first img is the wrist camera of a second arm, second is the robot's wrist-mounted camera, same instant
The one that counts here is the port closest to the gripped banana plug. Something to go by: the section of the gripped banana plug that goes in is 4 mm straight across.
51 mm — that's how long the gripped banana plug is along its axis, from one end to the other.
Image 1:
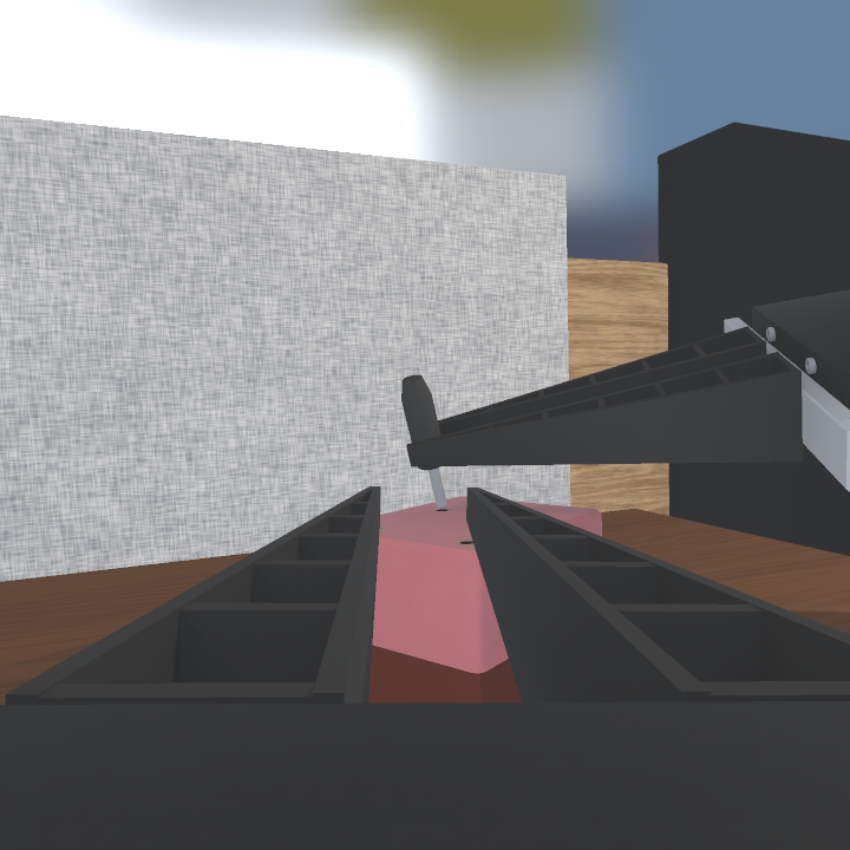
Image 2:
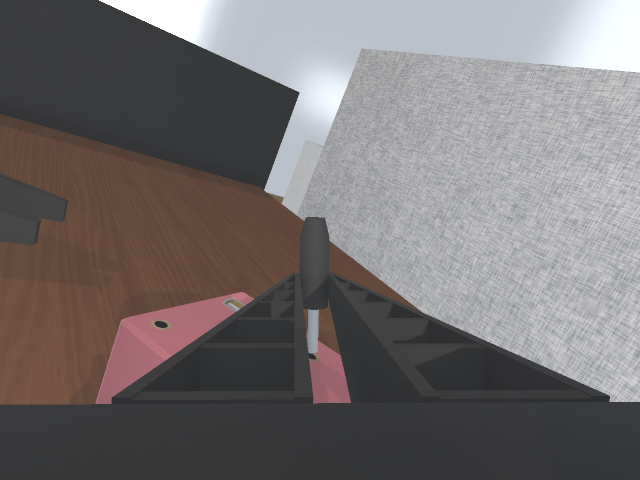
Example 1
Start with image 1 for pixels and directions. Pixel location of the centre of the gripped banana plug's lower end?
(442, 506)
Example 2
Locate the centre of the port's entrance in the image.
(442, 510)
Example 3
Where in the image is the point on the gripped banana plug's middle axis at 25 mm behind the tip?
(427, 445)
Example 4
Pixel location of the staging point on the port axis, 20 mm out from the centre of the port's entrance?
(440, 456)
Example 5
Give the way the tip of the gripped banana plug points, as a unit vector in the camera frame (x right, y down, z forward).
[0.21, 0.90, 0.38]
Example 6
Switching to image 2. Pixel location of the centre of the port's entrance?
(310, 356)
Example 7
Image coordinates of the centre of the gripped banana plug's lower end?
(312, 352)
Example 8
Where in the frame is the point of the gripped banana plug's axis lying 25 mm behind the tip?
(313, 287)
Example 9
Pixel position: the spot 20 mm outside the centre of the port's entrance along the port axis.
(330, 310)
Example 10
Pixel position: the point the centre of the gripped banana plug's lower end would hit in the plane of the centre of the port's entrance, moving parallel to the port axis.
(311, 356)
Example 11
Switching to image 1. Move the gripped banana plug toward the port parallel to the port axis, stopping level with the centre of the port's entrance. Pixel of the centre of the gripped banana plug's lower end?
(442, 510)
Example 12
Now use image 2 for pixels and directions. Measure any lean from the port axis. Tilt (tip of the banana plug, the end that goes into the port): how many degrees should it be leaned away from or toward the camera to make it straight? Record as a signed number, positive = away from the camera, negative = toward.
4°
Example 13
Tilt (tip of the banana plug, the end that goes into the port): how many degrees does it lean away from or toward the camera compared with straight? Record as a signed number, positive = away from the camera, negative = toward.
-4°
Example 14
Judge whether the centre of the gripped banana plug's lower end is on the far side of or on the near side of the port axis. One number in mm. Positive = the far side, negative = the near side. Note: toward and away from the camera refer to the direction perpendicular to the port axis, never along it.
0.0
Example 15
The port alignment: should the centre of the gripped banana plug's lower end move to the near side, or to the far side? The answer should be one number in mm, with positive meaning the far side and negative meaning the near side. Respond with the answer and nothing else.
0.0
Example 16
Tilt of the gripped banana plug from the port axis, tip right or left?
Right
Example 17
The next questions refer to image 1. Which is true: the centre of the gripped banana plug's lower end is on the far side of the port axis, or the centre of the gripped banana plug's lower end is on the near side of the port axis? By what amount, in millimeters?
0.0 mm
